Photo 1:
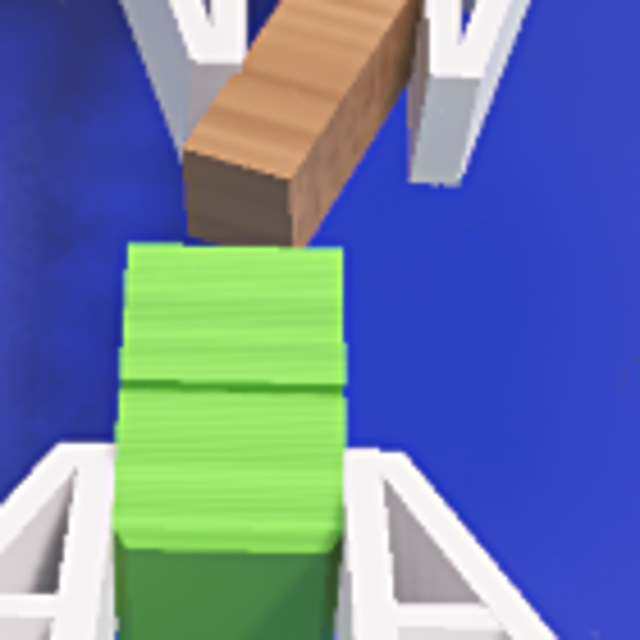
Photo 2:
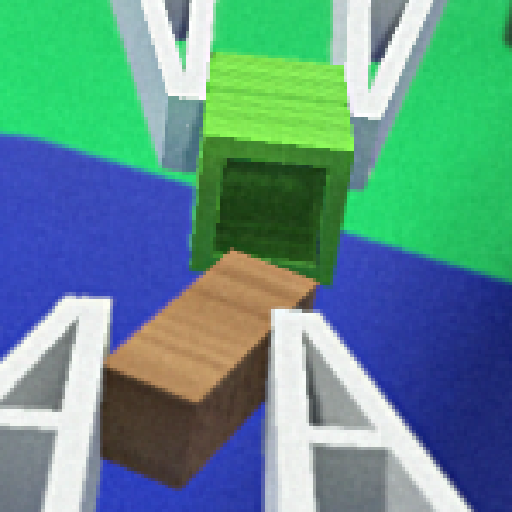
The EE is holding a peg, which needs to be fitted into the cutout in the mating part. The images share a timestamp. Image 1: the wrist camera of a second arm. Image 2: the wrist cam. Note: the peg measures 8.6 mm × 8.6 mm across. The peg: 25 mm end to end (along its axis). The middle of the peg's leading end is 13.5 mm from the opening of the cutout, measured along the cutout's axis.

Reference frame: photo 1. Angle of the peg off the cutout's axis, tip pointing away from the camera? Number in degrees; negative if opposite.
-1

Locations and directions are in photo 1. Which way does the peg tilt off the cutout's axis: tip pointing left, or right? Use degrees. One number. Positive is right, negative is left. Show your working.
Tip at (237, 208)
20 mm back along its center line: (349, 38)
If it were straight, that would be at (243, 18)
The difference has a component of 106.6 px right
At about 13.03 px/mm, that's 106.6 / 13.03 = 8.2 mm
Its back end leans asin(8.2 / 20) = 24° that way, so its tip points left
Answer: -24

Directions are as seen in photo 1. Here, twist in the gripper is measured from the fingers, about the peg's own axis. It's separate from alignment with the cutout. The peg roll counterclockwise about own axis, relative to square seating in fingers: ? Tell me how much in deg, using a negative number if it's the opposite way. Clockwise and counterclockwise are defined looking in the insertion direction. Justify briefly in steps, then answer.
Across its tip, its midline runs from (184, 192) to (291, 224)
Square in the fingers, that would run from (184, 187) to (291, 229)
So it's rolled about 7° clockwise
Answer: -7

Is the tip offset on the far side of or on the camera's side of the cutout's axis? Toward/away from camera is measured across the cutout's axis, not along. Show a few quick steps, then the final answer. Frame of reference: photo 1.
Photo 1: tip at (237, 208), cutout at (233, 319)
Photo 2: tip at (266, 307), cutout at (270, 212)
Let g be the gap along the axis, d the offset away from photo 1's camera, and s the offset to the right in photo 1
s ≈ 0.1 mm
In photo 1 it looks 7.9 mm out along the axis: 0.75 g - 0.67 d = 7.9
In photo 2 it looks 8.4 mm out along the axis: 0.41 g + 0.9 d - 0.14 s = 8.4
Solving: g = 13.4 mm, d = 3.2 mm
Answer: far side
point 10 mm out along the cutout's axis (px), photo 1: (236, 212)
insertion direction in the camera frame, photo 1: [-0.03, 0.85, -0.53]
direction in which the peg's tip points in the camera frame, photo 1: [-0.44, 0.76, -0.48]
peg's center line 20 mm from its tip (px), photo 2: (168, 402)
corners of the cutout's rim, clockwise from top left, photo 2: (225, 159), (328, 170), (313, 264), (213, 253)
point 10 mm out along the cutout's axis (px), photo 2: (271, 258)
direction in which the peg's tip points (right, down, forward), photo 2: [0.43, -0.48, 0.77]
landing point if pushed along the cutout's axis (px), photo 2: (265, 243)
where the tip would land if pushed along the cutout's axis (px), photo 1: (234, 350)

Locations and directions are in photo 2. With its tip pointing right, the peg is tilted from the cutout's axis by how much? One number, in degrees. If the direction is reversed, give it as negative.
24
